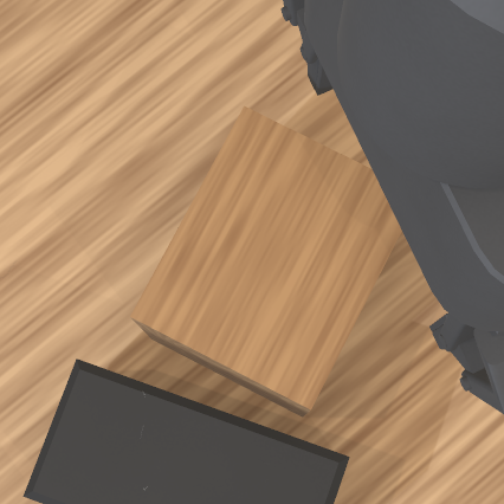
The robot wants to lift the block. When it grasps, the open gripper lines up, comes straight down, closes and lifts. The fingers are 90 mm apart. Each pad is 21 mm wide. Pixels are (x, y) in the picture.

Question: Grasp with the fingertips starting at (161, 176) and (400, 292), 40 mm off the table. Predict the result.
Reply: It's held firmly, and lifts cleanly.
